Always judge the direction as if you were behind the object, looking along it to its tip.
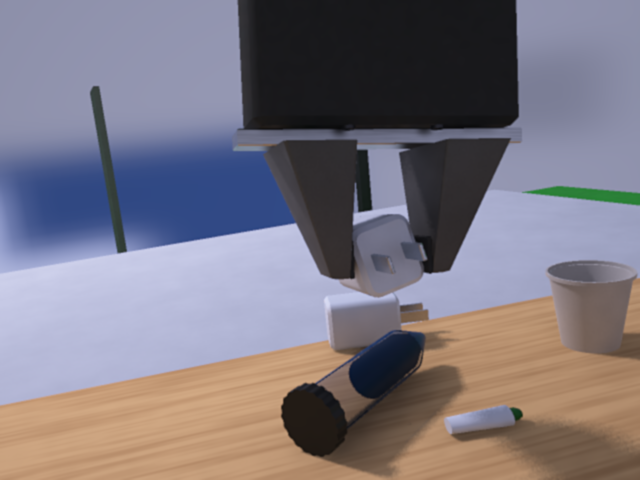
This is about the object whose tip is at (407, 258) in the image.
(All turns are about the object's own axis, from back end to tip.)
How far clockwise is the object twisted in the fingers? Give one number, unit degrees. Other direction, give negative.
18
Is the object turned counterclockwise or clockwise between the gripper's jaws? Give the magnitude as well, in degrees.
18° clockwise
